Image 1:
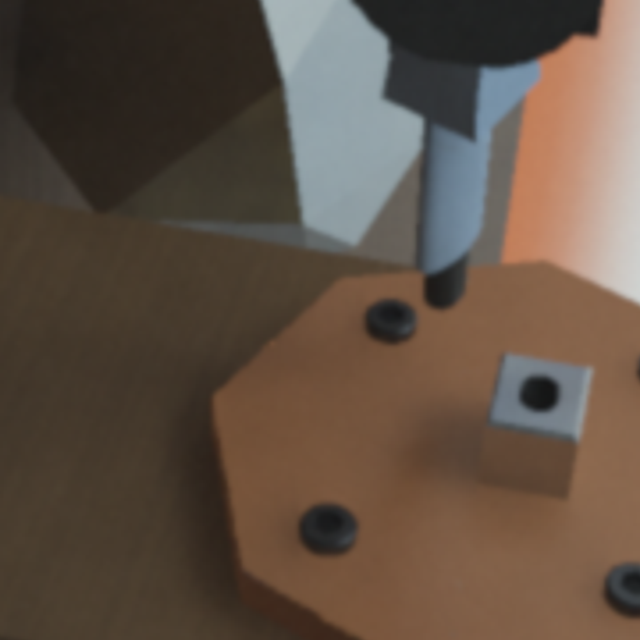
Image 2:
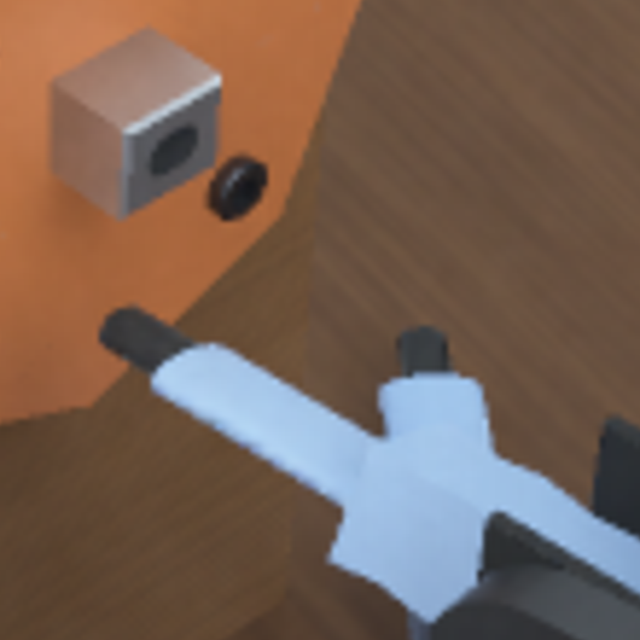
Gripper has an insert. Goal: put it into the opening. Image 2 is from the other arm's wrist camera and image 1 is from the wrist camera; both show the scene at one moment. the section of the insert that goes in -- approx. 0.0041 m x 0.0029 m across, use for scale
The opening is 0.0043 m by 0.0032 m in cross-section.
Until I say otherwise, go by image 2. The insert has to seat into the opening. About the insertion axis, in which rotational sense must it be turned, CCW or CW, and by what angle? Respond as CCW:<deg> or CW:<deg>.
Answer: CCW:24
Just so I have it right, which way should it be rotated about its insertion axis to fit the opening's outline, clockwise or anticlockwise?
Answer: Anticlockwise
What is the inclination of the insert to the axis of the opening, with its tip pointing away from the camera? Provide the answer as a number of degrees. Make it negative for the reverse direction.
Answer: -4
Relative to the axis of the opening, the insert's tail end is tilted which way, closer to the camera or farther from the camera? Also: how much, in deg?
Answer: 4 deg farther
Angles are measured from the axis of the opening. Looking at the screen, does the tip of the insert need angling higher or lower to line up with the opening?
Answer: Higher
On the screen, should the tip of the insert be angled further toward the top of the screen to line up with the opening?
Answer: Yes
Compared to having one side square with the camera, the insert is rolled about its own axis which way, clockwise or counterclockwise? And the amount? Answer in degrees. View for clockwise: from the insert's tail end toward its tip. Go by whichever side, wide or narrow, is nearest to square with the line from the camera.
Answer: Hard to tell from this view: somewhere between 9 deg clockwise and 31 deg counterclockwise. A closer look or another angle would help.
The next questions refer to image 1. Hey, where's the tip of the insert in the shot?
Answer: [444, 294]
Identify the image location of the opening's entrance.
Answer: [539, 393]
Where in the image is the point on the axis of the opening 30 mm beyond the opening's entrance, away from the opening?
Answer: [589, 83]
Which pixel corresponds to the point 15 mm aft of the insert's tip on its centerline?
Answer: [455, 160]
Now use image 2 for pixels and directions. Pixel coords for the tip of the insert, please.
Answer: [118, 325]
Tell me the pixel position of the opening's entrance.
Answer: [174, 150]
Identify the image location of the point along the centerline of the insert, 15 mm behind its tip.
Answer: [298, 435]
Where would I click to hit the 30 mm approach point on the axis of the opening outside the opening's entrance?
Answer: [519, 389]
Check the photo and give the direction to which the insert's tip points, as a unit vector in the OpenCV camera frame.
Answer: [-0.70, -0.49, 0.52]
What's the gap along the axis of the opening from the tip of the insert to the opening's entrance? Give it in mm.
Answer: 2.6 mm
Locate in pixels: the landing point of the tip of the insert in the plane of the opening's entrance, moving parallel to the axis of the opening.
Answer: [90, 305]
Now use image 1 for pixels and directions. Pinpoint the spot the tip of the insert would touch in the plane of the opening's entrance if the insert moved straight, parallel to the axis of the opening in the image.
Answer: [441, 317]
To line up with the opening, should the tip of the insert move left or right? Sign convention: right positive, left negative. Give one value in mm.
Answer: 8.6
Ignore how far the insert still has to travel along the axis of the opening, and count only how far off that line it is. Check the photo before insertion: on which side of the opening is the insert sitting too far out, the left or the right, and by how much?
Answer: The left, 8.6 mm
